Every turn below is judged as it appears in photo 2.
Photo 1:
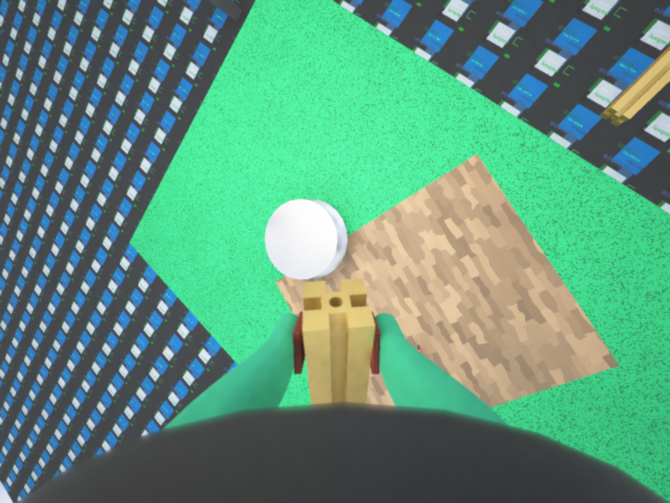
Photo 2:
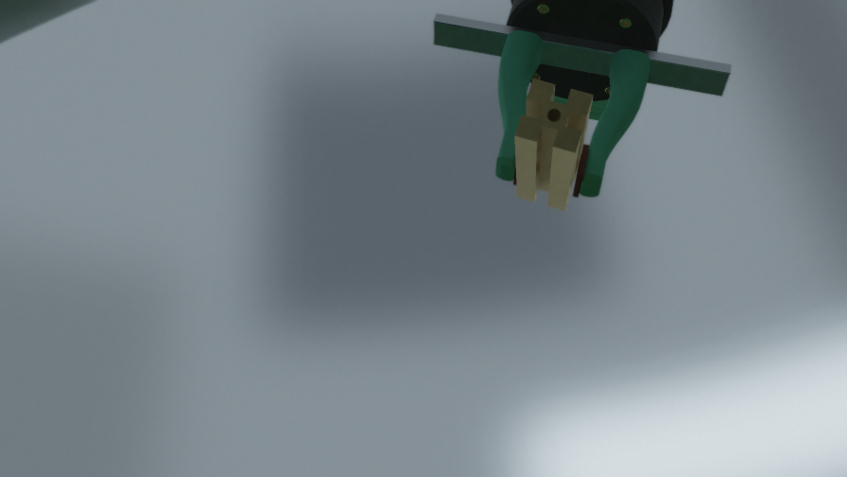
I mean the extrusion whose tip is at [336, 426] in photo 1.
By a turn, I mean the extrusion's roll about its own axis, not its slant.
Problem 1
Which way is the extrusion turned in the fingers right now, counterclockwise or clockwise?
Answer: Clockwise
